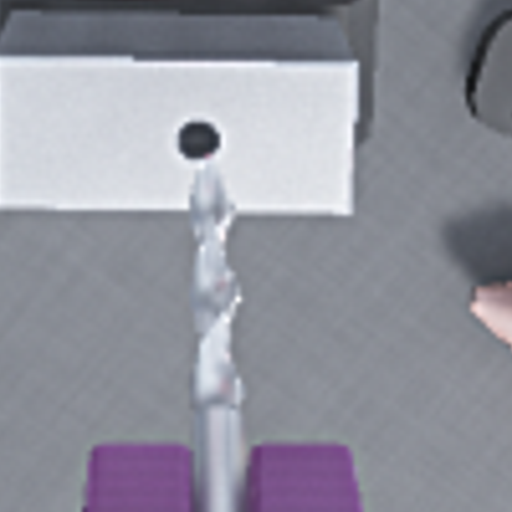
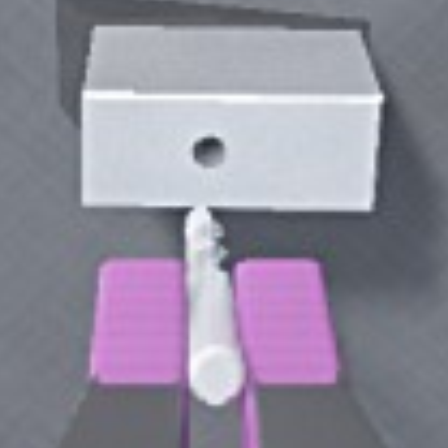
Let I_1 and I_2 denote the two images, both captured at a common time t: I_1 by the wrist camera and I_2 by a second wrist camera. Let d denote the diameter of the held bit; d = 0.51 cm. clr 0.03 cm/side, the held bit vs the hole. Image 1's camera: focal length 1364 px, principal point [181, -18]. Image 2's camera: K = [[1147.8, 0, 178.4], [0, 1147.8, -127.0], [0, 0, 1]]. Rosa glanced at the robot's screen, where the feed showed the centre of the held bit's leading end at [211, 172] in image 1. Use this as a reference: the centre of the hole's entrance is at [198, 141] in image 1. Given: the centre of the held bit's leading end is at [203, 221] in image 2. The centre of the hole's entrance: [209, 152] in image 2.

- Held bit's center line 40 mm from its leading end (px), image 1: [219, 465]
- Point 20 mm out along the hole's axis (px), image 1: [200, 199]
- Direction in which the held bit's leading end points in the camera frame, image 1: [0.00, -0.57, 0.82]
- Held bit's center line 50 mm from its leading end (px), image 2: [213, 330]
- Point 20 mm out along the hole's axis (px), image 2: [213, 226]
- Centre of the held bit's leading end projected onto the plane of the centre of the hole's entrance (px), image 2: [201, 162]
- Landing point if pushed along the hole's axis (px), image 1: [208, 127]
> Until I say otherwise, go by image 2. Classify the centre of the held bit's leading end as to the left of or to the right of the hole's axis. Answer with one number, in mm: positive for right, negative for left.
-1.4
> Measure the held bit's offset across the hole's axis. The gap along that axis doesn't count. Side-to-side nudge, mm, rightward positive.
1.4 mm
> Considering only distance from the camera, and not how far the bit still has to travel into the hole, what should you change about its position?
Move it closer to the camera
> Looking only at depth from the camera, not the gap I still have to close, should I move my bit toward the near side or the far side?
Toward the near side.
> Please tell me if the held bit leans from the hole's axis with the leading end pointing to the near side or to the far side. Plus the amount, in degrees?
Far side, 22°
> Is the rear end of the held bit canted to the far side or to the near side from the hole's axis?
Near side
